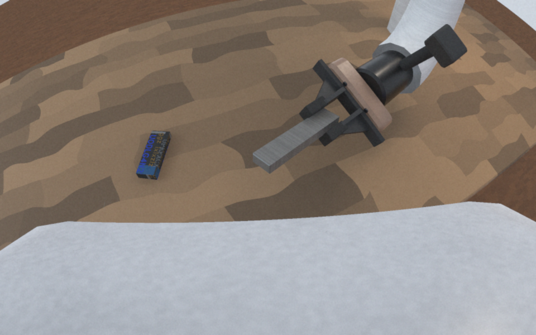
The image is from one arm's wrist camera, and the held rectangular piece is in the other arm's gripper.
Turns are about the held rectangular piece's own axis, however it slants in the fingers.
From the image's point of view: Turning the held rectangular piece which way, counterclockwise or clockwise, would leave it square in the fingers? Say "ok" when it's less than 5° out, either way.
Clockwise
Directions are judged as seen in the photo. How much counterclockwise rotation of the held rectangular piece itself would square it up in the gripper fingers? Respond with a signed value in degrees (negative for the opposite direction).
-31
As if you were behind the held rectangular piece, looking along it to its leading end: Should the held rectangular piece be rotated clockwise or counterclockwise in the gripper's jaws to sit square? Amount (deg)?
31° counterclockwise
